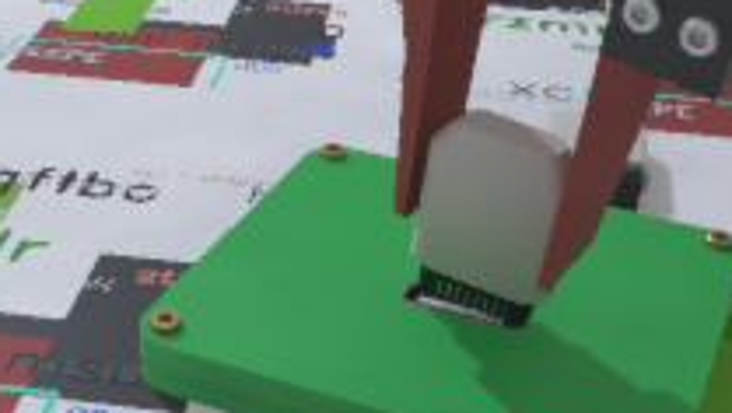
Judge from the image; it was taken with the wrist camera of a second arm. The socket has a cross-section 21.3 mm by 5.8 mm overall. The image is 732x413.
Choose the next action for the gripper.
Swing the grasped cable plug's rear end 4 degrees left and 11 degrees farther from the camera, pivoting on its leading end. Roll it 3 degrees counterclockwise, as seen from its rear end. Shift the grasped cable plug 2.1 mm left and 0.5 mm farther from the camera. Then push it straight in.

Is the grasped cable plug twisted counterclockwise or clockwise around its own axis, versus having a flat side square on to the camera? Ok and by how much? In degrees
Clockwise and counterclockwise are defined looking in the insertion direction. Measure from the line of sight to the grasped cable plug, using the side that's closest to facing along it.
13 degrees clockwise

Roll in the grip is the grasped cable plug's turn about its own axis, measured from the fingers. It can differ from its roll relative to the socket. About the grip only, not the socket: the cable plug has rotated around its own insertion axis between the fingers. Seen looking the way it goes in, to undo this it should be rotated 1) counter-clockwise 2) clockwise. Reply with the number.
2

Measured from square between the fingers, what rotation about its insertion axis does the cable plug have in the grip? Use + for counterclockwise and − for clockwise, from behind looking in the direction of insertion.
9°
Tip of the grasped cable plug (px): (474, 300)
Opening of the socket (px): (461, 305)
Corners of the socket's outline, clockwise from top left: (412, 283), (522, 312), (513, 328), (401, 298)
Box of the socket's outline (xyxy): [401, 283, 522, 328]
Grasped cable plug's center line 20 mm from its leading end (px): (494, 215)
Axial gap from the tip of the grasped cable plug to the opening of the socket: 1.8 mm
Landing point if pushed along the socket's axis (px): (473, 308)
